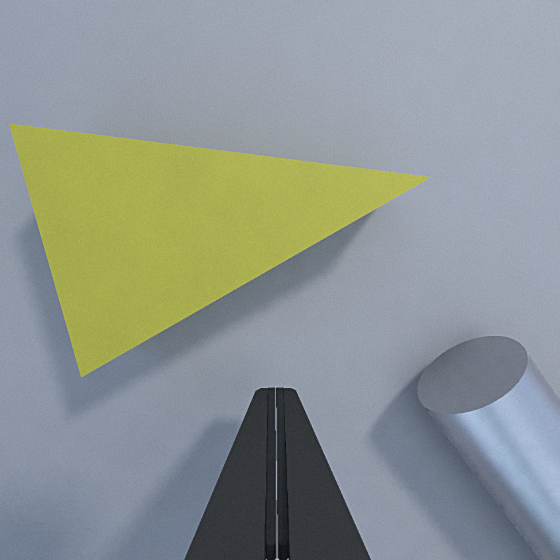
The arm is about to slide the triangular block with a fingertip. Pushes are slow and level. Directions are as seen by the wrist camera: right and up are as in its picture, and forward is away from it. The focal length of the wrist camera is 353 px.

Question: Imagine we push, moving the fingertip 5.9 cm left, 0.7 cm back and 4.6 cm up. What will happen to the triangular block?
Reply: It slides, and turns clockwise by about 40° (seen from above).

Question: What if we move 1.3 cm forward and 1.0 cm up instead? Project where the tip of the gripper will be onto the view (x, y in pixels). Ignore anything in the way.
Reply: (276, 352)

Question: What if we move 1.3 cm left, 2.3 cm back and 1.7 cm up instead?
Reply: (220, 353)

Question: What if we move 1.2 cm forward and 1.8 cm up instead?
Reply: (275, 330)

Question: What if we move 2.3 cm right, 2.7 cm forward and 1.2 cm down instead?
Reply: (337, 403)
